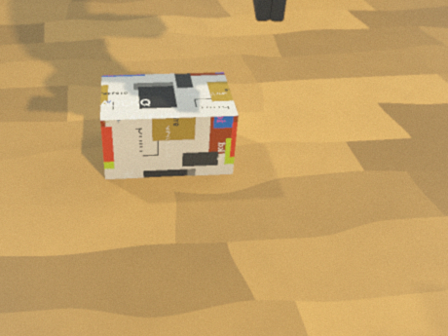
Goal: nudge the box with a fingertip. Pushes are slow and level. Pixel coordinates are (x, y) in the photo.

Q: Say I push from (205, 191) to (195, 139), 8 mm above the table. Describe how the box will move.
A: It slides, and turns counterclockwise by about 25° (seen from above).
